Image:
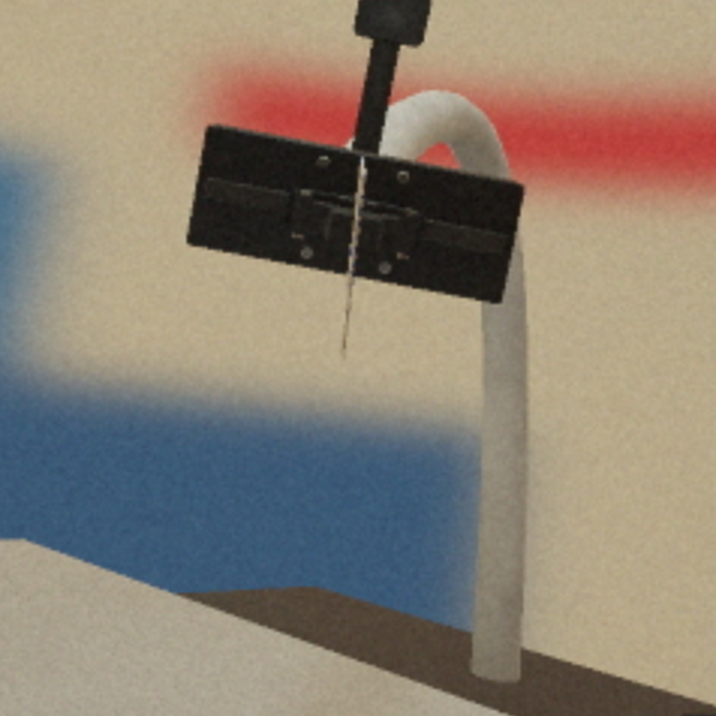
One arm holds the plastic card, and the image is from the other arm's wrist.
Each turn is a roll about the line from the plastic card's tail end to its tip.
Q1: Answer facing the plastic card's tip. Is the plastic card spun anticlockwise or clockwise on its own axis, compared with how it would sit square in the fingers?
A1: Anticlockwise
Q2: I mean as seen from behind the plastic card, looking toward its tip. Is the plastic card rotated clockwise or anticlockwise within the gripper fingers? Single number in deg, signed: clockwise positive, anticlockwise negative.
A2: 4
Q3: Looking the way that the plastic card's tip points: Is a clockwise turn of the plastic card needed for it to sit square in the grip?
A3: No
